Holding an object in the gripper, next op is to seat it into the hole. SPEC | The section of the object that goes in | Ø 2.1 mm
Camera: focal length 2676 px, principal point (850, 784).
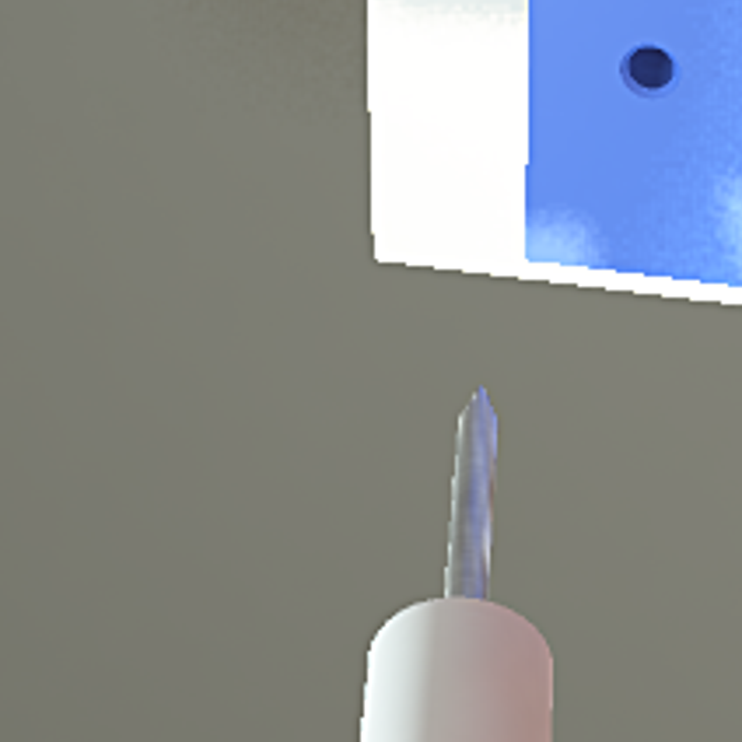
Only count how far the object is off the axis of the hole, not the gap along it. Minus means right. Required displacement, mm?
-5 mm
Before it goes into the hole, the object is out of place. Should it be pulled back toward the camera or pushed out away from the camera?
Pulled back
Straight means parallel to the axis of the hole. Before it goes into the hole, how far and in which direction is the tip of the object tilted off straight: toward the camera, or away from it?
2° away from the camera
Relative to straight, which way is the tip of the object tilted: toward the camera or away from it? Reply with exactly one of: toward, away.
away
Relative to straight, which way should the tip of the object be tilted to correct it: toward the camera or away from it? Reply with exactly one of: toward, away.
toward
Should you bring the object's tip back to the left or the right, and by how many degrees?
The right, 7°
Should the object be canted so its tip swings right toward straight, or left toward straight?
Right
